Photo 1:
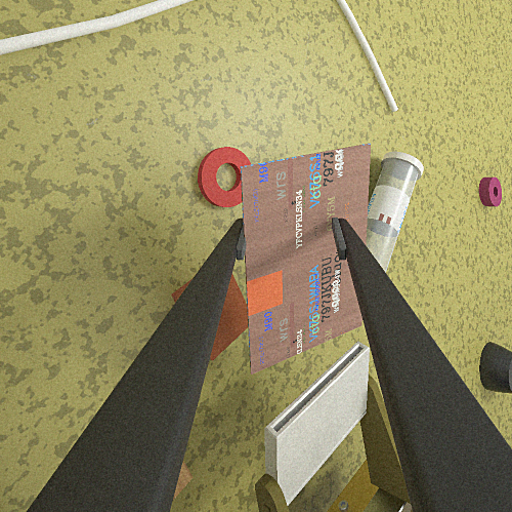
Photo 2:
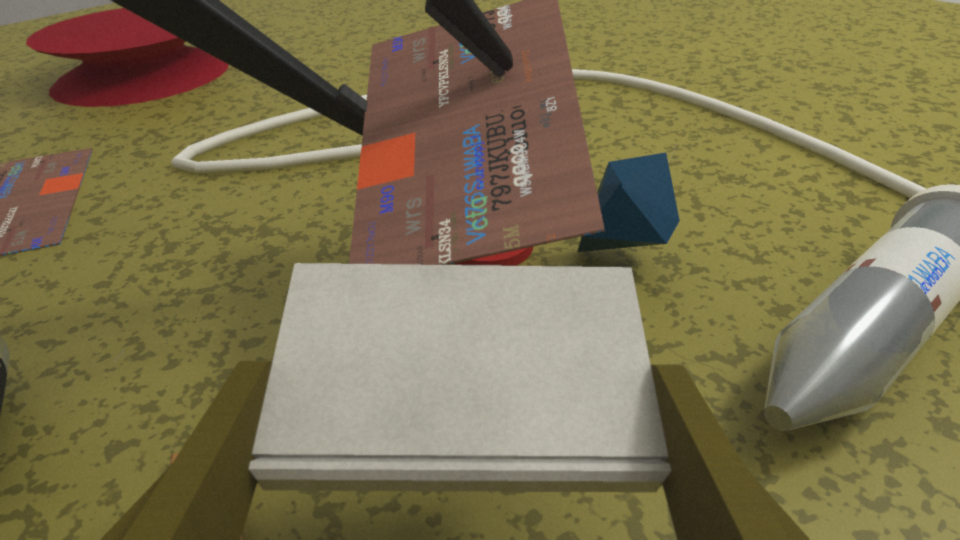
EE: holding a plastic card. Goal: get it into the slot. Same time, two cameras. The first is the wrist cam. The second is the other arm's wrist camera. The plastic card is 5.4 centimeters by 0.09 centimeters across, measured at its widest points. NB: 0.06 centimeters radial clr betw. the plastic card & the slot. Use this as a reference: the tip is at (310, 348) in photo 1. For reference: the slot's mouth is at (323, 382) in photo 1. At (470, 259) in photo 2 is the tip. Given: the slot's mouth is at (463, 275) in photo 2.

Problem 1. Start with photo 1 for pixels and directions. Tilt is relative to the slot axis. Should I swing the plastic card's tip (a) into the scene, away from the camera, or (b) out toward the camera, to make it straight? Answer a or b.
b

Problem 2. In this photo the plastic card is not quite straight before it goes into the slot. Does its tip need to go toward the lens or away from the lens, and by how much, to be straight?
Toward the lens, 2°

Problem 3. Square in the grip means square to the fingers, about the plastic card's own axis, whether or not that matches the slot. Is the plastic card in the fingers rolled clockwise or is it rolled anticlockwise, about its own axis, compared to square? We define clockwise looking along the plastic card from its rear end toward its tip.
anticlockwise

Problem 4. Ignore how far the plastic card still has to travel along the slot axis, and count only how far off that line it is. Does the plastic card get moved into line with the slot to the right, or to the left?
right

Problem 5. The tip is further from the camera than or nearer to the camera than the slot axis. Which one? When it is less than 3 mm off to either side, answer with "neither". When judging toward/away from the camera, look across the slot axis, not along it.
further

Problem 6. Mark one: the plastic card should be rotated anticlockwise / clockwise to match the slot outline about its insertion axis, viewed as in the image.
anticlockwise

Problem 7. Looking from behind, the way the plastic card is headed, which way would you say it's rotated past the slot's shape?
Clockwise.

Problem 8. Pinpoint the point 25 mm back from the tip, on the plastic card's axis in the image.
(310, 297)

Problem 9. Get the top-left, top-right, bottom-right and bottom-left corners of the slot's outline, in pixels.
(273, 426), (358, 345), (362, 347), (277, 430)

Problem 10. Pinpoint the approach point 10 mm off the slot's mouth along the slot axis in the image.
(323, 362)

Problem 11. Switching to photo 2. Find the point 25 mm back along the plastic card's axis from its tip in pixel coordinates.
(467, 171)

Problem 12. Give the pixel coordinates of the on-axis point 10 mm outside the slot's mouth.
(464, 233)

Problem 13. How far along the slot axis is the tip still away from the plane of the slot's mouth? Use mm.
10.7 mm

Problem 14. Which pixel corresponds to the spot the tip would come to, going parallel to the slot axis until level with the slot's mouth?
(470, 302)

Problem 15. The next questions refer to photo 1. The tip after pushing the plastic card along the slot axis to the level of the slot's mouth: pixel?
(309, 369)

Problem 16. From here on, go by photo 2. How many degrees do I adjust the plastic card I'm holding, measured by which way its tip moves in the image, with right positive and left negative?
-2°
